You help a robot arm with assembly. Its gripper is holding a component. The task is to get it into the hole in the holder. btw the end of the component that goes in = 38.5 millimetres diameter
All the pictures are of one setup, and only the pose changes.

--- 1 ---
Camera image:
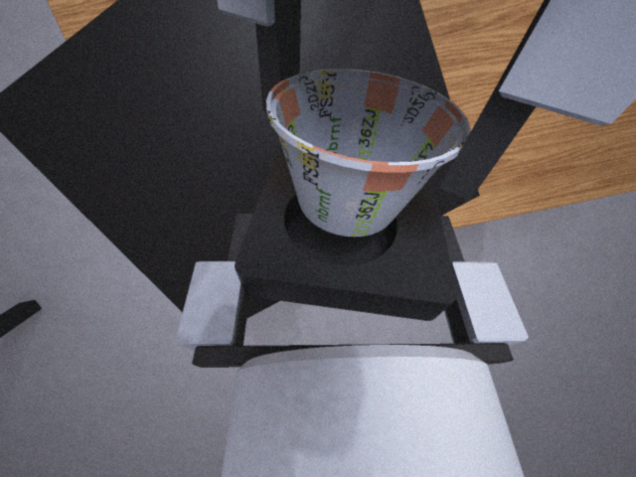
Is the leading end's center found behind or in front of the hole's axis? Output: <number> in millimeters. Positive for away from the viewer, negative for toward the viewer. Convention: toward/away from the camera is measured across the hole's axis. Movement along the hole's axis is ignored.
+2.7
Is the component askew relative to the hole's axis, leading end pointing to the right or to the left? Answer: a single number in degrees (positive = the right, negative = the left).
-1
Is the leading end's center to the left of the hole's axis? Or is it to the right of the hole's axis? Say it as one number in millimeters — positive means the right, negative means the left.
+1.3
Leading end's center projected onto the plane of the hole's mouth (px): (344, 213)
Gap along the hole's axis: 8.0 mm

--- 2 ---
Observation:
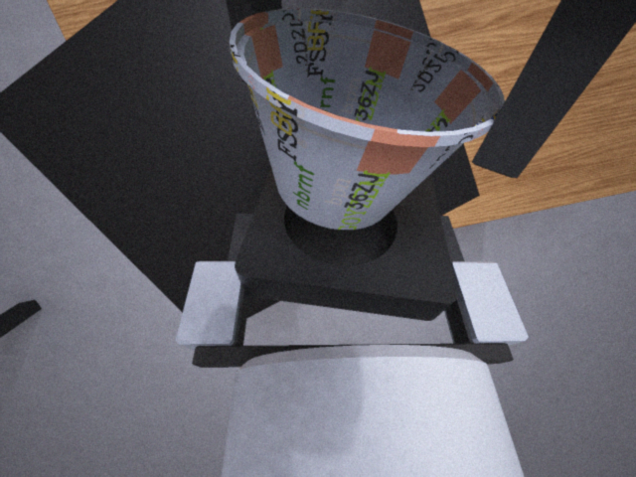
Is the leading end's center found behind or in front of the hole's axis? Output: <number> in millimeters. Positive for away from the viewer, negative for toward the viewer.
-7.6
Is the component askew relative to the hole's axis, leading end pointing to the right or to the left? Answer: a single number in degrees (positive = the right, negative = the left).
-6
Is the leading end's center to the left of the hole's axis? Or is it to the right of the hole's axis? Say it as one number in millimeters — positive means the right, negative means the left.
-3.7
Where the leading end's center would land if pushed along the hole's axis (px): (329, 229)
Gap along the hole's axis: 24.1 mm

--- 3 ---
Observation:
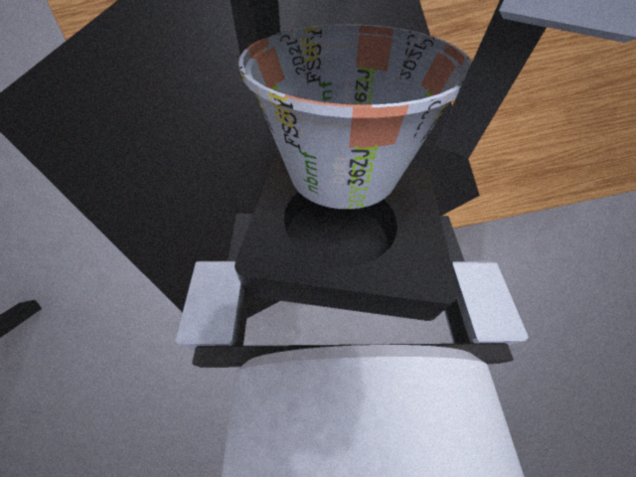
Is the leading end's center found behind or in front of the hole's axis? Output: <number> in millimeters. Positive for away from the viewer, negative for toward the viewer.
+4.2
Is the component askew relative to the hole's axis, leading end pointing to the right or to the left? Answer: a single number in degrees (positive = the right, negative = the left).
+3
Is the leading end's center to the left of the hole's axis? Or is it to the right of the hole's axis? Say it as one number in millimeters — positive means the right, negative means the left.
-1.9
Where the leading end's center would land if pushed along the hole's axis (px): (337, 209)
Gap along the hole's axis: 20.0 mm

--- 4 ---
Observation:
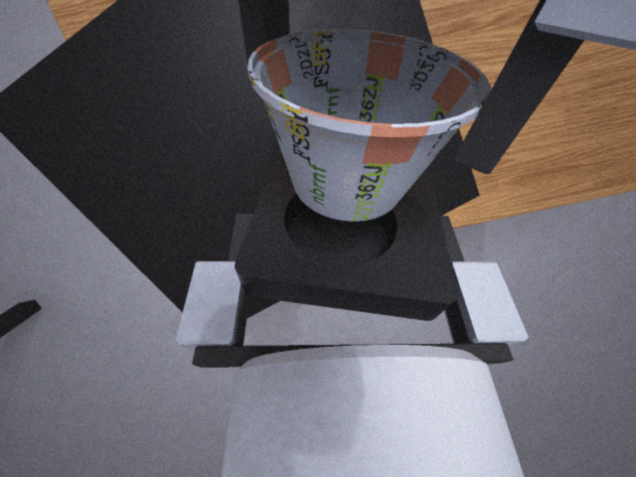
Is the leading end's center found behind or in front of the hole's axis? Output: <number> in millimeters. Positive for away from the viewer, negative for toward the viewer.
0.0
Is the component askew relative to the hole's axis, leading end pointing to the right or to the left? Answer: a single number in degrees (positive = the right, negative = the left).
0
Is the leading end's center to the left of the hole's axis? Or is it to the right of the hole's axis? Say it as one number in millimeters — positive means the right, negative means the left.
0.0
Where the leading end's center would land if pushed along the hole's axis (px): (340, 217)
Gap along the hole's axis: 19.4 mm
